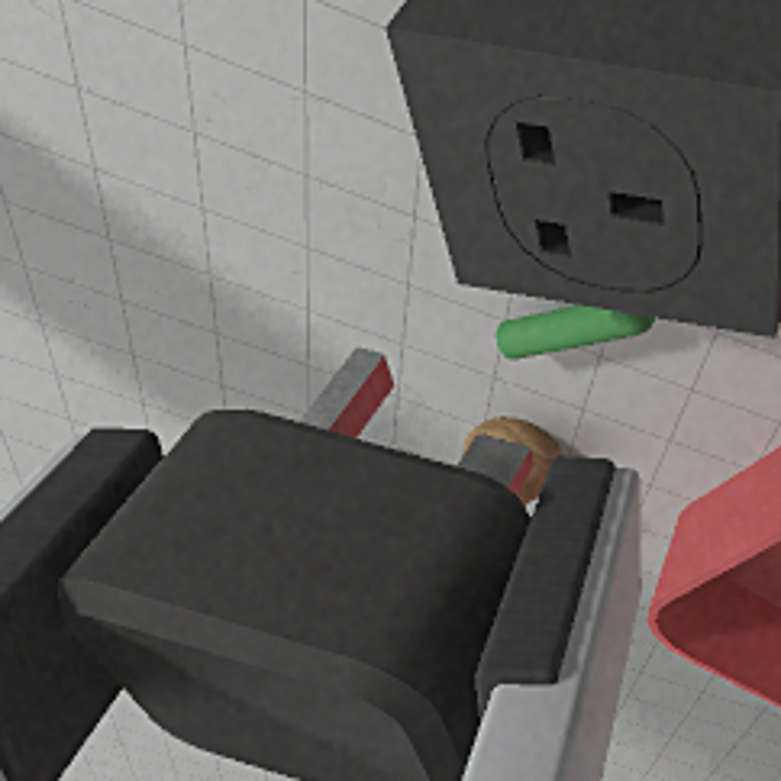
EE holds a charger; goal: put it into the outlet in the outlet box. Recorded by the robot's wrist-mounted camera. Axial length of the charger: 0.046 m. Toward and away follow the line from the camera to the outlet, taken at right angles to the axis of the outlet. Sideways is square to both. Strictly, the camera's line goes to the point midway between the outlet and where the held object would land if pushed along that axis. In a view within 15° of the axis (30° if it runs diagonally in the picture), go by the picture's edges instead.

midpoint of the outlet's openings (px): (596, 202)
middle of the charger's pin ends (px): (458, 432)
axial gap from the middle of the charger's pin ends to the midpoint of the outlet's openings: 61 mm
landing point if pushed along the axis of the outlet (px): (591, 164)
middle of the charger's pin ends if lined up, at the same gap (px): (469, 468)
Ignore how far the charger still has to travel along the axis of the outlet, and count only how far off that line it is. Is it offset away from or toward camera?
Toward
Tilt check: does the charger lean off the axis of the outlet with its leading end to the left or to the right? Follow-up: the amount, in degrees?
right, 5°
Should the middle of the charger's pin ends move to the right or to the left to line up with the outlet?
right
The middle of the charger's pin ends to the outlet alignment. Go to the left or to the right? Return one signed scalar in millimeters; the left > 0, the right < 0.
-4
